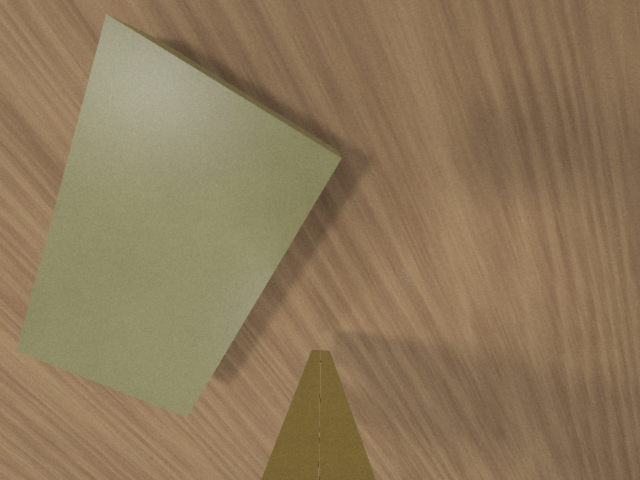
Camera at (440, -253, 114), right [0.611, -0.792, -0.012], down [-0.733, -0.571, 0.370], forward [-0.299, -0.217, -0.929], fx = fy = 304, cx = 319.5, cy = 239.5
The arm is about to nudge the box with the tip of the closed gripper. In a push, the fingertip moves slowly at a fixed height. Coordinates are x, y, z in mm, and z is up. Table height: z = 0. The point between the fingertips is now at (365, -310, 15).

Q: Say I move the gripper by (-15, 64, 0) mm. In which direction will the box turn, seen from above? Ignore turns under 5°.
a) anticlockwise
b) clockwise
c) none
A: b
